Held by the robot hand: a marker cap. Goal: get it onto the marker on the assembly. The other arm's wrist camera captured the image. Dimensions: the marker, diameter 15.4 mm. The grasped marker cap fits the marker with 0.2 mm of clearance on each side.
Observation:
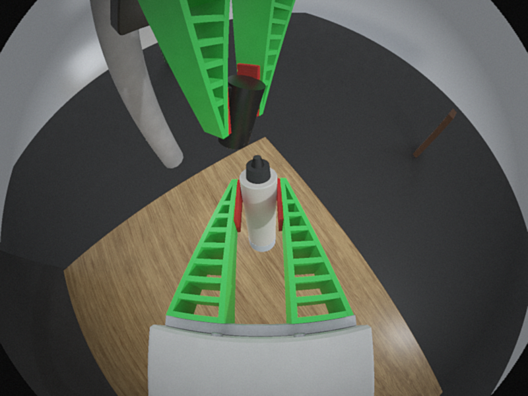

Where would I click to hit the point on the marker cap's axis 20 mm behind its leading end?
(239, 111)
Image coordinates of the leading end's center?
(233, 139)
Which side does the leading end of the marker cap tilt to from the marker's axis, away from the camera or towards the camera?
away
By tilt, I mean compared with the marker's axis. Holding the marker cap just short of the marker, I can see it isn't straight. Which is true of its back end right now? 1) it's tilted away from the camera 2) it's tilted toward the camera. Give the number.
2
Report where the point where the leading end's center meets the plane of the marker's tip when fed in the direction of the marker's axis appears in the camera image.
(234, 146)
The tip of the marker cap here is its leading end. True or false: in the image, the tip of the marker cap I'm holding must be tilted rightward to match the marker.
True
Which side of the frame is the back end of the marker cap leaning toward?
Right
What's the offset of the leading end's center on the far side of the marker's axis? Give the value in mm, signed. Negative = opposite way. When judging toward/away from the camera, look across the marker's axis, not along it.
15.1
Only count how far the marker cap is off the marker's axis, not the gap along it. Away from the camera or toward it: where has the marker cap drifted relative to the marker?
Away from it
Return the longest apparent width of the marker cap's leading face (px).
32
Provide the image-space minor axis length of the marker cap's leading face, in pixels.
20
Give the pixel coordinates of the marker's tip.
(257, 157)
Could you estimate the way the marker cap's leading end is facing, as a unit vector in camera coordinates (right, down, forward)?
[-0.27, 0.55, 0.79]
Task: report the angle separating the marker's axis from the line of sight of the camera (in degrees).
57
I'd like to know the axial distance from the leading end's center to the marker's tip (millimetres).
5.3
